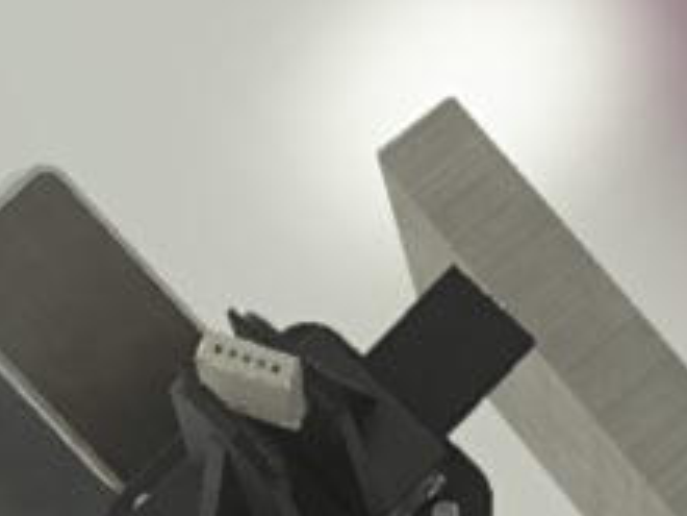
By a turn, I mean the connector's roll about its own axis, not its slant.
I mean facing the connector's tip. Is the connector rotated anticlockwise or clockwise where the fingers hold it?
Anticlockwise
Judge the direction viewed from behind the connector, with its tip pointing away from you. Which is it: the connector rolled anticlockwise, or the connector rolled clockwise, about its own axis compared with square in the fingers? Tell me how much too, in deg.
Clockwise, 25.1°
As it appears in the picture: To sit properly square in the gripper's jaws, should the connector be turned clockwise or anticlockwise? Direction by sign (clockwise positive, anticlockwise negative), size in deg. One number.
+25.1
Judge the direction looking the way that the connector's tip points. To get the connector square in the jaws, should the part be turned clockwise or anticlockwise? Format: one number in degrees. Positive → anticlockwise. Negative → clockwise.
+25.1
